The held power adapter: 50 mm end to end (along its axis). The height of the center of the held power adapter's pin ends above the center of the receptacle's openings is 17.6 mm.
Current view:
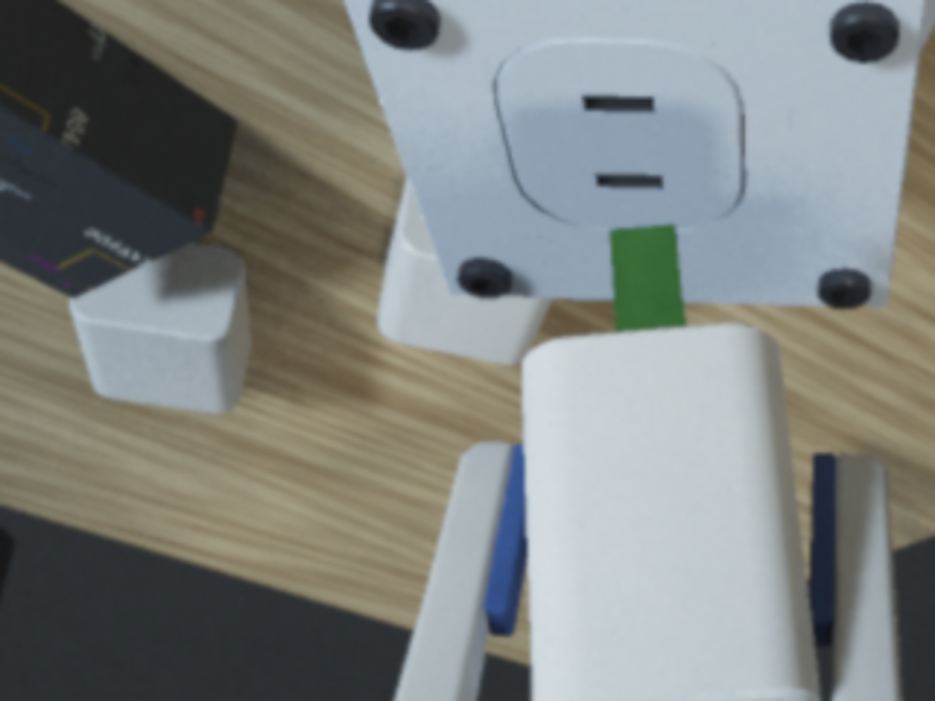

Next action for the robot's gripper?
Tilt the held power adapter's tail end 8° left, pivoting on its tip. Move the held power adapter 3.5 mm left and 4.0 mm to the far side. Then push it straight in.
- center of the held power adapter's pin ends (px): (648, 266)
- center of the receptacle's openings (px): (624, 143)
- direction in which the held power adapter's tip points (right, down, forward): [-0.10, -0.90, 0.41]
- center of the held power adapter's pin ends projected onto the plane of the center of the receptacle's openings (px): (660, 123)
